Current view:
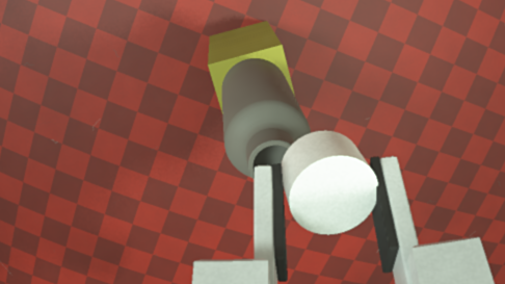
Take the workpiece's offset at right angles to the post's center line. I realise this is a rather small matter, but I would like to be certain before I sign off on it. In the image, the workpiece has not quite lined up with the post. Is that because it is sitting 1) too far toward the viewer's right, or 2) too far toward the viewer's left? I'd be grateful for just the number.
1

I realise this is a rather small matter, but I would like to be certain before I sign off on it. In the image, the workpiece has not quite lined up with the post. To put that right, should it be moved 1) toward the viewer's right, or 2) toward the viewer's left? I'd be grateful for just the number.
2

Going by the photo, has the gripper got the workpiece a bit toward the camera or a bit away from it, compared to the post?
A bit toward the camera, 5.6 mm.

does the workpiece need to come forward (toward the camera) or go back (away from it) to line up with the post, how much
back, 5.6 mm

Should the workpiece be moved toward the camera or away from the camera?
away from the camera
